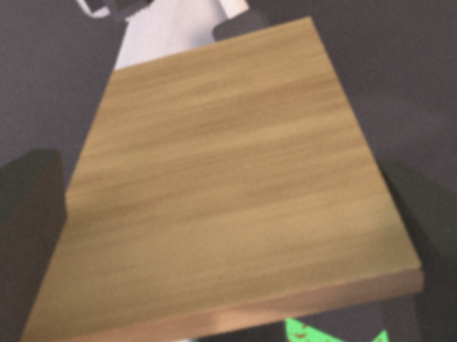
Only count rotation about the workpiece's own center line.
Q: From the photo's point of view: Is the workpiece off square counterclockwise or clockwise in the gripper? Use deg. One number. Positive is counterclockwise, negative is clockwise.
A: 17.8

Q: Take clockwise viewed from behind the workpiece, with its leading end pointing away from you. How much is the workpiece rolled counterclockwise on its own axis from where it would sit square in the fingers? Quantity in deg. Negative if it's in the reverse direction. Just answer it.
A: 17.8

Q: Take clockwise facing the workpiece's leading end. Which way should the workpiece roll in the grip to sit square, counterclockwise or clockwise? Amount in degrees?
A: Counterclockwise, 17.8 deg

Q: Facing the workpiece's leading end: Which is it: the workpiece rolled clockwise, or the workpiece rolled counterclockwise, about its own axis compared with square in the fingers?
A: Clockwise
